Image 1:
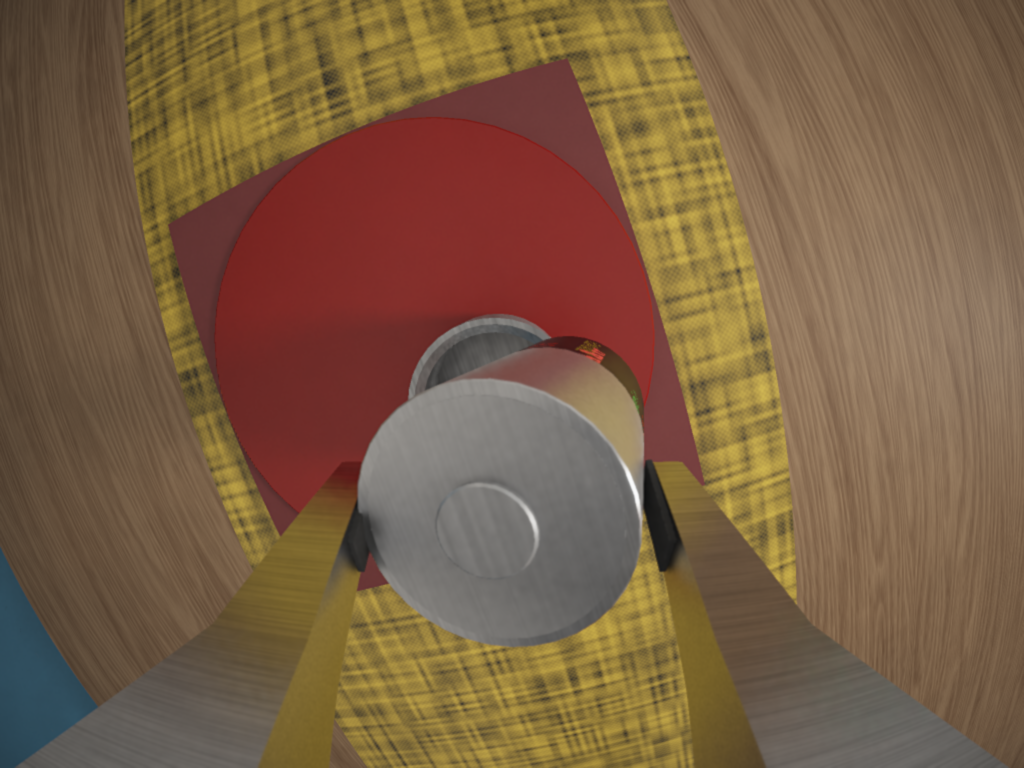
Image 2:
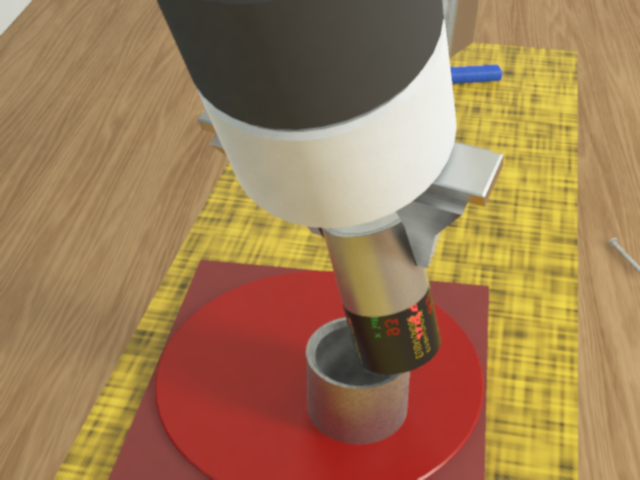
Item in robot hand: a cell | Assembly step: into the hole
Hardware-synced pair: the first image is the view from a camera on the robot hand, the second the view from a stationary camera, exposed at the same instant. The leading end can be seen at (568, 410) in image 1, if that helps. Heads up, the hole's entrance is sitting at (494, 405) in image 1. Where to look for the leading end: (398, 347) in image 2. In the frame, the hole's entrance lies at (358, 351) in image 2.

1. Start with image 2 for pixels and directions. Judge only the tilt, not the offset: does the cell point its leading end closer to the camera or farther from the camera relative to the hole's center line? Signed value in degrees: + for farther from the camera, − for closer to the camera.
-6
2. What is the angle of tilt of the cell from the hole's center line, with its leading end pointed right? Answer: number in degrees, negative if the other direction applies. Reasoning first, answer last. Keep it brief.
Leading end at (398, 347)
50 mm back along its center line: (371, 237)
If it were straight, that would be at (404, 243)
The difference has a component of 32.2 px left
At about 2.82 px/mm, that's 32.2 / 2.82 = 11.4 mm
Its rear end leans asin(11.4 / 50) = 13° that way, so its leading end points right
=> +13
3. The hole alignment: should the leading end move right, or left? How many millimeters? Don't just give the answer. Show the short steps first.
Leading end at (398, 347), hole at (358, 351)
Gap along the axis ≈ 8.5 mm
Pushed straight in, it lands at (397, 363)
Its miss has a component of 39.5 px right
Scale that way ≈ 2.56 px/mm
Offset = 39.5 / 2.56 = 15.4 mm
=> 15.4 mm left
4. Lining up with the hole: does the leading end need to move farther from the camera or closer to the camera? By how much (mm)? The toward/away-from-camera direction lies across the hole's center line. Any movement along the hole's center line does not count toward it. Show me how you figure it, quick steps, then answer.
Image 2: leading end at (398, 347), hole at (358, 351)
Image 1: leading end at (568, 410), hole at (494, 405)
Let g be the gap along the axis, d the offset away from image 2's camera, and s the offset to the right in image 2
s ≈ 15.5 mm
In image 2 it looks 1.7 mm out along the axis: 0.73 g + 0.69 d - 0.02 s = 1.7
In image 1 it looks -1.5 mm out along the axis: 0.21 g - 0.82 d - 0.53 s = -1.5
Solving: g = 8.4 mm, d = -6.0 mm
=> 6.0 mm farther
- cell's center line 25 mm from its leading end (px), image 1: (548, 441)
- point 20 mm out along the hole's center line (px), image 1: (491, 426)
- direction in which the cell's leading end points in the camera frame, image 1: [0.25, -0.16, 0.96]
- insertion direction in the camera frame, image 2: [0.01, 0.80, 0.60]
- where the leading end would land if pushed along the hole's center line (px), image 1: (565, 403)
